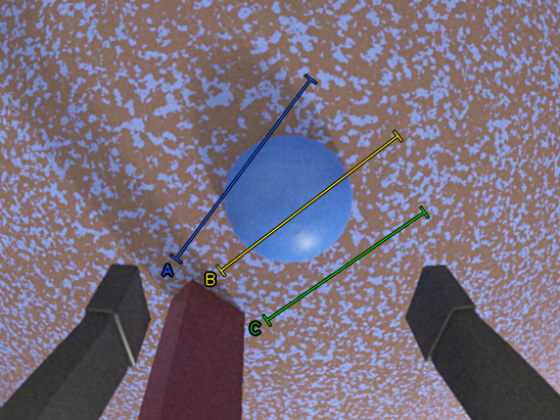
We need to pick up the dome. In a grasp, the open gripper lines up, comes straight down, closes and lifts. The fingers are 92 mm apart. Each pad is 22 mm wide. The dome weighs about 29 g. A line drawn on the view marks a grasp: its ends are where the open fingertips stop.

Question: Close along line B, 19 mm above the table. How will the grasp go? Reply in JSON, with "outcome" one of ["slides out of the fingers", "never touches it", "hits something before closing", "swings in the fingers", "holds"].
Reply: {"outcome": "slides out of the fingers"}
